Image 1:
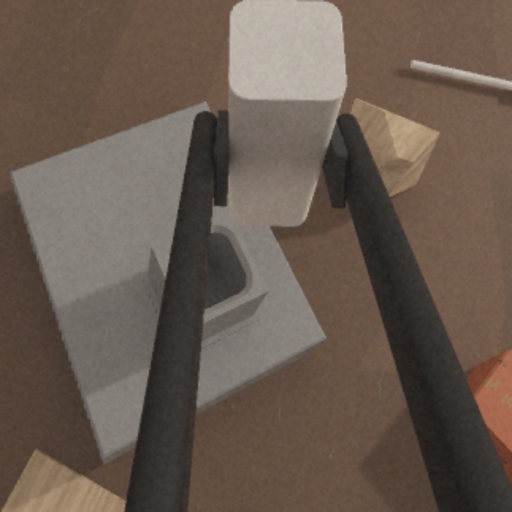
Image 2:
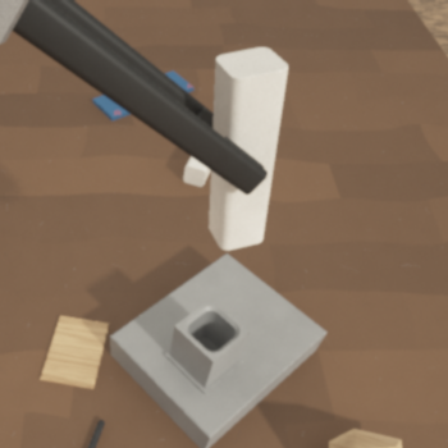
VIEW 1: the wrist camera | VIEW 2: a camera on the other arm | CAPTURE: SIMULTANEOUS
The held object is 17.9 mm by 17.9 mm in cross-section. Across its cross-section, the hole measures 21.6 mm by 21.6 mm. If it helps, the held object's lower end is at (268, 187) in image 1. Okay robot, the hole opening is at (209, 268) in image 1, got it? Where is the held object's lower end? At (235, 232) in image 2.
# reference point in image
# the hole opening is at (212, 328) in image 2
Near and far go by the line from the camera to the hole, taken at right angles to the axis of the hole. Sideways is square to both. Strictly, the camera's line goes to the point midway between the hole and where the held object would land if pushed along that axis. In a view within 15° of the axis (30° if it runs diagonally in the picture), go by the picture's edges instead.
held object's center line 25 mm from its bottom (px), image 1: (273, 148)
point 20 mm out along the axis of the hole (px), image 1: (216, 248)
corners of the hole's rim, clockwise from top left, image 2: (184, 326), (211, 305), (240, 330), (213, 353)
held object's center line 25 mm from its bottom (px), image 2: (240, 180)
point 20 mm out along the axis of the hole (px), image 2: (218, 307)
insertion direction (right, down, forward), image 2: [-0.02, 0.57, 0.82]
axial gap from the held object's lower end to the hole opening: 81.1 mm
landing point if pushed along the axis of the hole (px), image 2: (206, 338)
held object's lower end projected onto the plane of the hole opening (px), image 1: (224, 286)

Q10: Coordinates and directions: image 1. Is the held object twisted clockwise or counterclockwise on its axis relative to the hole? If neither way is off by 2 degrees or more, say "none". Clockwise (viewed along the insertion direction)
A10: clockwise

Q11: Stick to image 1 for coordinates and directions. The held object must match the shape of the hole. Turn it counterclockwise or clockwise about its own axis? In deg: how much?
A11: 27 degrees counterclockwise

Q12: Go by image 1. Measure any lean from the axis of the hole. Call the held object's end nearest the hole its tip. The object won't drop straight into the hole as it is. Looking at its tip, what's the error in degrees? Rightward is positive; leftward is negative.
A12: +6°

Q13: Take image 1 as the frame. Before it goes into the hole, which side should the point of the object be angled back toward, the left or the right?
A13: It should be angled back toward the left.

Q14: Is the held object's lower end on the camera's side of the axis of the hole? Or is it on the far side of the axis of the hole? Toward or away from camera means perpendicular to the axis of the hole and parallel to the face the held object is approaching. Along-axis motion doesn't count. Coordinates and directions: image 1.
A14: camera's side

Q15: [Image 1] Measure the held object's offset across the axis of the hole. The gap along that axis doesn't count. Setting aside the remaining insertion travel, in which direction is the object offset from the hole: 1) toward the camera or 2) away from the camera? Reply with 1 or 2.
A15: 1

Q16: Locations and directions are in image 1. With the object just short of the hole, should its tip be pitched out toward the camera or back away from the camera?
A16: Out toward the camera

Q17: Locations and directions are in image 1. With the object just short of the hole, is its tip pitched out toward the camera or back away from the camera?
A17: Back away from the camera
